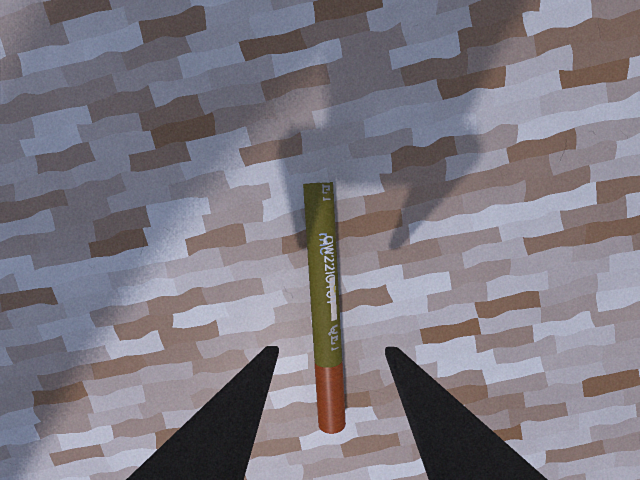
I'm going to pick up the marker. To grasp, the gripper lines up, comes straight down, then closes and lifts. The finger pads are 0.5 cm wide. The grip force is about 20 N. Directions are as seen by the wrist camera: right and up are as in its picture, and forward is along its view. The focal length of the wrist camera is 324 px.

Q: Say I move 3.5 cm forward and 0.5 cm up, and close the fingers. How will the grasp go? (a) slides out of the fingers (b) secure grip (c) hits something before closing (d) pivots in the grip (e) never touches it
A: e
